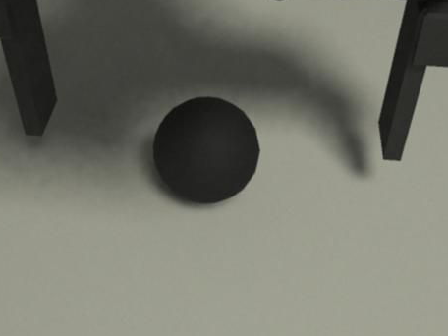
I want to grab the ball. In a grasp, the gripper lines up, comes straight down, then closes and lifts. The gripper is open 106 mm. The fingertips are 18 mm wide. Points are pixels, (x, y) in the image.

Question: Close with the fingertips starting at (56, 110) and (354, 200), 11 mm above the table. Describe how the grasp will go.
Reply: It's held firmly, and lifts cleanly.
